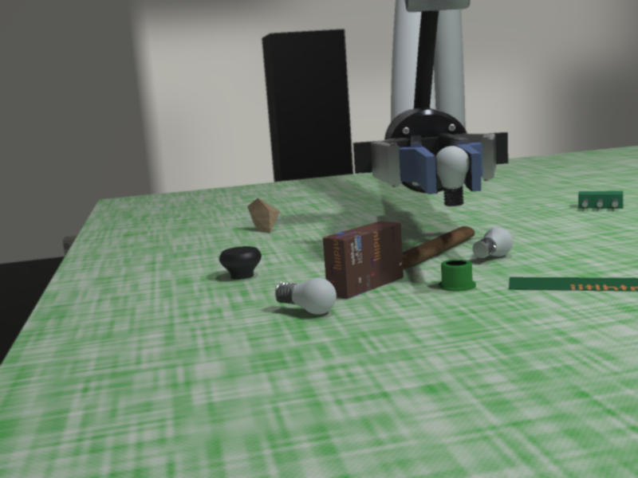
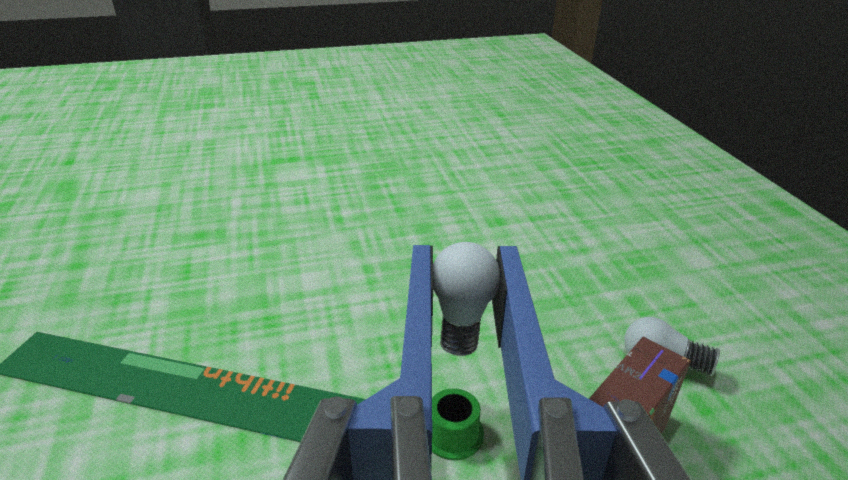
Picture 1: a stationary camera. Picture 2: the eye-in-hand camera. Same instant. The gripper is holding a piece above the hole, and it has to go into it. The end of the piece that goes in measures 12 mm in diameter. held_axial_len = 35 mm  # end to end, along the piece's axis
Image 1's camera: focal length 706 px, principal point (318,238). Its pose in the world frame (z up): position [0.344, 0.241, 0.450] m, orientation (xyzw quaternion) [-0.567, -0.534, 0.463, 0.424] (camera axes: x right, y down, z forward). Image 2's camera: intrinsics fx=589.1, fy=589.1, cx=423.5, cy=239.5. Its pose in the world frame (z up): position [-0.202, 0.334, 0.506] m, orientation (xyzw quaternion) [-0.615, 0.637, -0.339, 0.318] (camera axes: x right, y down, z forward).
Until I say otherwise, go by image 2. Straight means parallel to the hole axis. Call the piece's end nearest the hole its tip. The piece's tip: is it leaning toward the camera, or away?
toward
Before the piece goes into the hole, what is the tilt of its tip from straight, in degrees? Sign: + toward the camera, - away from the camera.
+7°
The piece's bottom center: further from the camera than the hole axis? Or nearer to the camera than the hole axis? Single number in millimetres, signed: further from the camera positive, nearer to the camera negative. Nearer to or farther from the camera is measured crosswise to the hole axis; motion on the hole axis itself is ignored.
-4
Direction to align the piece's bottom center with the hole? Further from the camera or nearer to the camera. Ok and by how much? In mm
4 mm further
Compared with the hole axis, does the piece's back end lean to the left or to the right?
Right
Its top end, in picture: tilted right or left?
right
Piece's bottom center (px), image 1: (453,204)
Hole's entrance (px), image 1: (456,262)
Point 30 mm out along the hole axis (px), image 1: (454,213)
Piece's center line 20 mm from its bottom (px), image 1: (452,171)
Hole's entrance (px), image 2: (454,407)
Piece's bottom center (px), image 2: (458,345)
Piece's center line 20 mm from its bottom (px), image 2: (464,290)
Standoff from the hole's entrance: 35 mm
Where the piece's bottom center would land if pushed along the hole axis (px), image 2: (454,418)
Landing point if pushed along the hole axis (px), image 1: (455,261)
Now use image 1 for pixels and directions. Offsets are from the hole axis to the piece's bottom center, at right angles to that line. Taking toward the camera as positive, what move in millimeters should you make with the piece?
4 mm
